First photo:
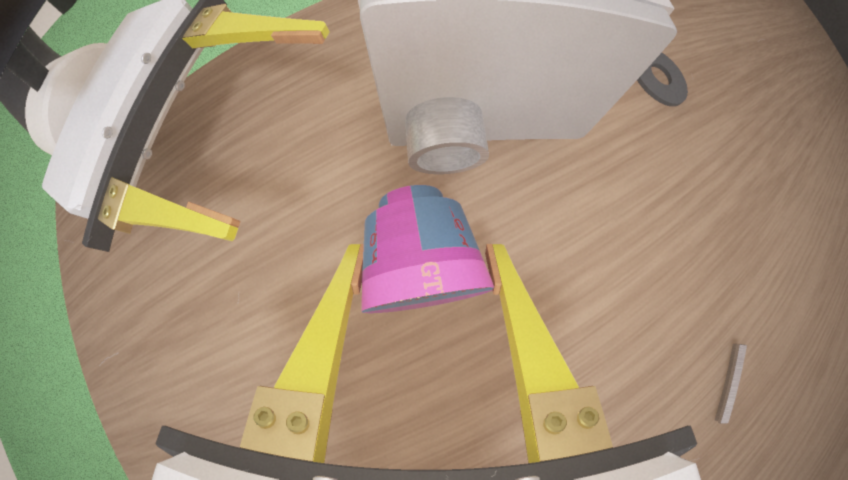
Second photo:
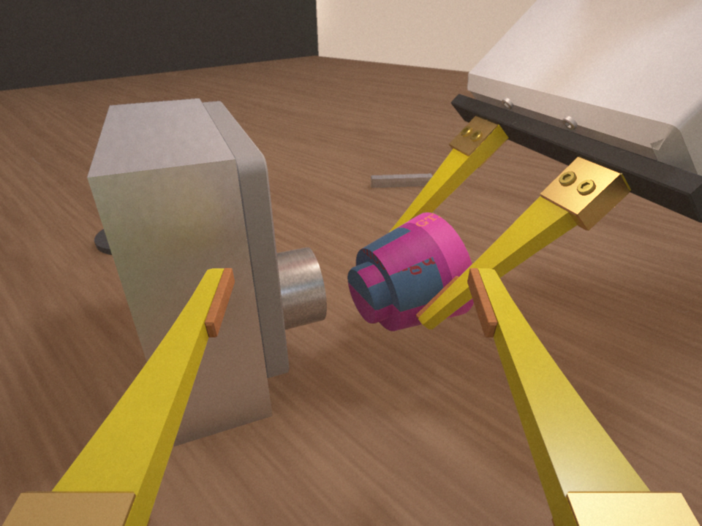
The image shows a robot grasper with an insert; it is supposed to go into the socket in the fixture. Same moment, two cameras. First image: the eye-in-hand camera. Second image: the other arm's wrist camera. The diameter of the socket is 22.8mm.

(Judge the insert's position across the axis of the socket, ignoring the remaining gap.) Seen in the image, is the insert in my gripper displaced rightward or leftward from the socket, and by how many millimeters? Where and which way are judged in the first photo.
Leftward, 14.7 mm

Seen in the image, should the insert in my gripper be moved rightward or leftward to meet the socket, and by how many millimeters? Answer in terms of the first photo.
Rightward, 14.7 mm

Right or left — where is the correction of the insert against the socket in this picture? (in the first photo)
Right

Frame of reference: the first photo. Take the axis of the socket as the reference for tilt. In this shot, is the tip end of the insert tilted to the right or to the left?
It's tilted to the left.

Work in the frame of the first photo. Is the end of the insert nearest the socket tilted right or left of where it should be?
left

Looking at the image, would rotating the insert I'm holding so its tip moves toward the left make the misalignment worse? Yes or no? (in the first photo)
Yes

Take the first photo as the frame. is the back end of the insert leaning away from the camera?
no
